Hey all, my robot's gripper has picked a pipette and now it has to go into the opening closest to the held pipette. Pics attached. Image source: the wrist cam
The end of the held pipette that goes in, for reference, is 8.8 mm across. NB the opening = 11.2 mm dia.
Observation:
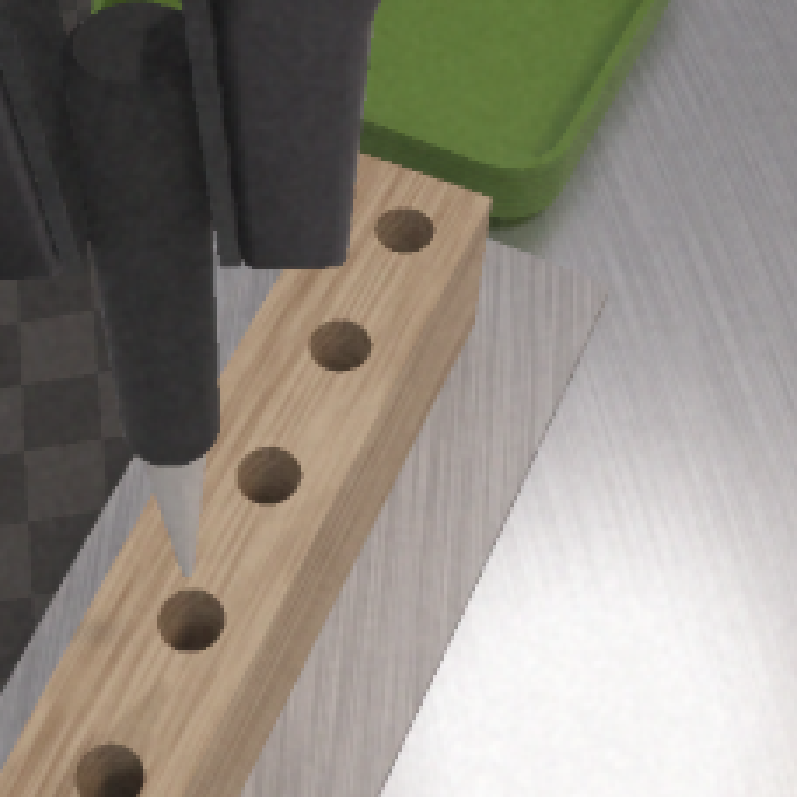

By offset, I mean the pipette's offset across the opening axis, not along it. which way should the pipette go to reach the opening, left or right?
left
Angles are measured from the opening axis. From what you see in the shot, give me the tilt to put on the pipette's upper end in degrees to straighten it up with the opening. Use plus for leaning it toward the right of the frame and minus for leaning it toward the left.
-4°
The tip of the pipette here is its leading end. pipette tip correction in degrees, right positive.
4
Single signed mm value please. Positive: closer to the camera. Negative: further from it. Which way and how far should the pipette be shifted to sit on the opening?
-3.5
